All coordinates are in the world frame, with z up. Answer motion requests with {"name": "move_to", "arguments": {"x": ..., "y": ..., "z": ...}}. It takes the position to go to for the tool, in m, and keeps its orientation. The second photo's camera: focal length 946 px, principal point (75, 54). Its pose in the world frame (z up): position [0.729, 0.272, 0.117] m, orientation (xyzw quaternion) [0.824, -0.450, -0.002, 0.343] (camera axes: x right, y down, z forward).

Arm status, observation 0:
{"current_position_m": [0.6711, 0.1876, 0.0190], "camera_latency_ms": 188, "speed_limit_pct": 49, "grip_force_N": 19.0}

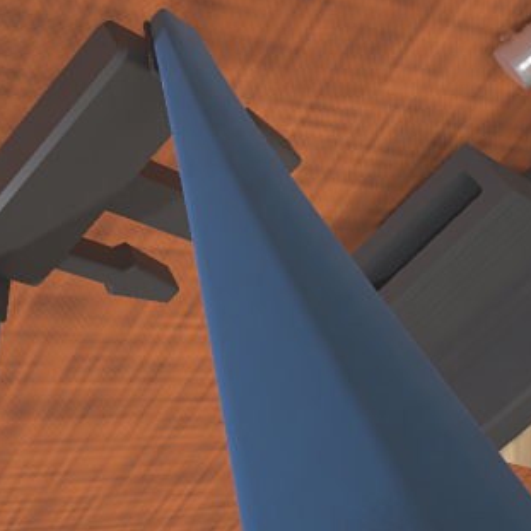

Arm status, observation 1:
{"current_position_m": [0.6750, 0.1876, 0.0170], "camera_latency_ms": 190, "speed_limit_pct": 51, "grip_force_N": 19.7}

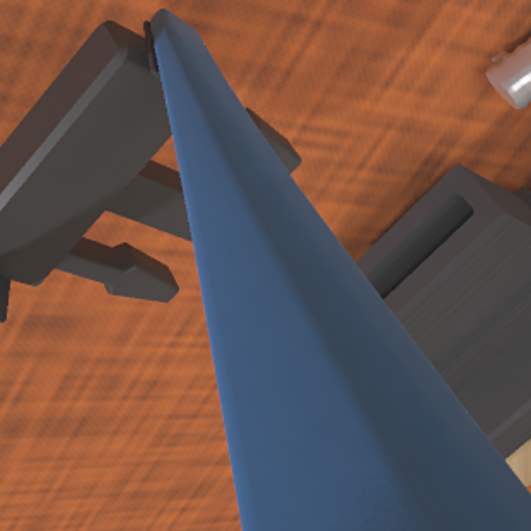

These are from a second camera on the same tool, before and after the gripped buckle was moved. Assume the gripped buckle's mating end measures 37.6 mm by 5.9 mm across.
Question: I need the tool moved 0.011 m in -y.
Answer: {"name": "move_to", "arguments": {"x": 0.6750, "y": 0.1766, "z": 0.0170}}

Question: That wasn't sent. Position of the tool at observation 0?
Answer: [0.6711, 0.1876, 0.0190]

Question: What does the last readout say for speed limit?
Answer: 51%
